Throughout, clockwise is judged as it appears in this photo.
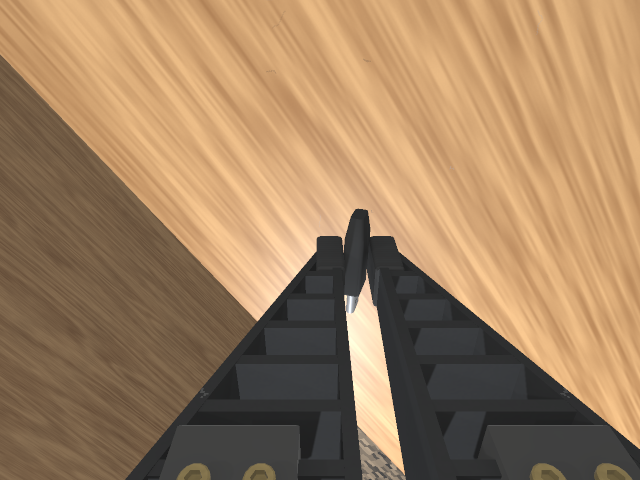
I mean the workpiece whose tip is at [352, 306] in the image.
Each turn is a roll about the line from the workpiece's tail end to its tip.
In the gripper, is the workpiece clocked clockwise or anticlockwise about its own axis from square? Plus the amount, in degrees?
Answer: 17.1 deg clockwise
